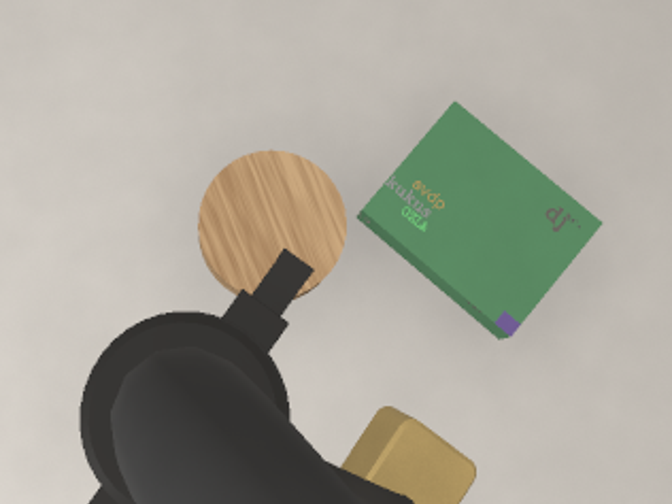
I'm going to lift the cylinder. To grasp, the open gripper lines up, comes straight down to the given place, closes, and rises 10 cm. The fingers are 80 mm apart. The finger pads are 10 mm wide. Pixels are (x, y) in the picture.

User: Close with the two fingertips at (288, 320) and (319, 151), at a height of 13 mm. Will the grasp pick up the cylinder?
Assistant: Yes
